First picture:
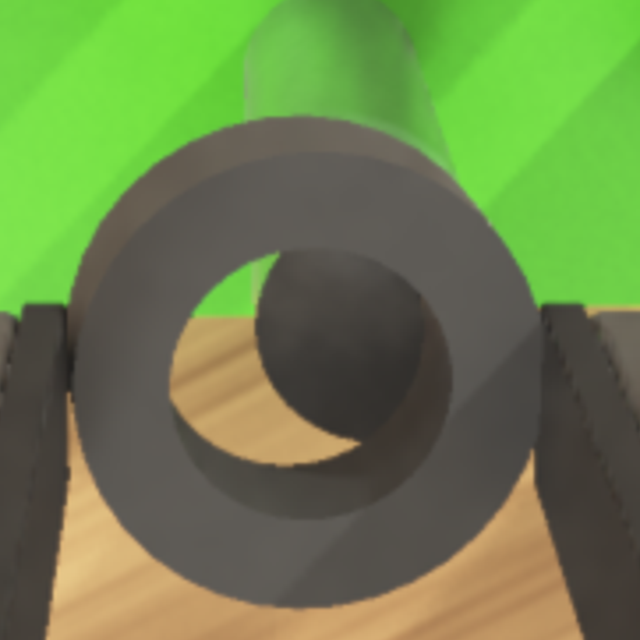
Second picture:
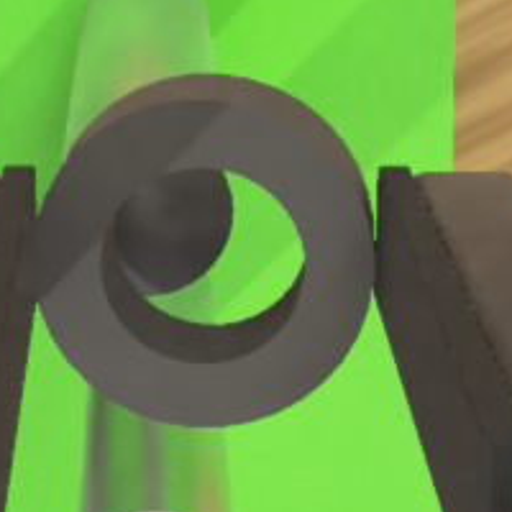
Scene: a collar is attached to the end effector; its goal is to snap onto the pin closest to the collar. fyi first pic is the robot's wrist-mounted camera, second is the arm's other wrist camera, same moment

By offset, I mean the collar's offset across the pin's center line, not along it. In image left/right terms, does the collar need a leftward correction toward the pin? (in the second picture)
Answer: Yes
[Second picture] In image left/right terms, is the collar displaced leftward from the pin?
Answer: No
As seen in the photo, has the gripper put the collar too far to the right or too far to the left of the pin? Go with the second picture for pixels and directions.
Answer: It has put it too far to the right.
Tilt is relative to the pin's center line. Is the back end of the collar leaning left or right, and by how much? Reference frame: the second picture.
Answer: Left, 6°
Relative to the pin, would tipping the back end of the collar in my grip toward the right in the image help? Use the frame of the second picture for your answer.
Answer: Yes
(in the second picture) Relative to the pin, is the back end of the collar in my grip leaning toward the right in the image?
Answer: No
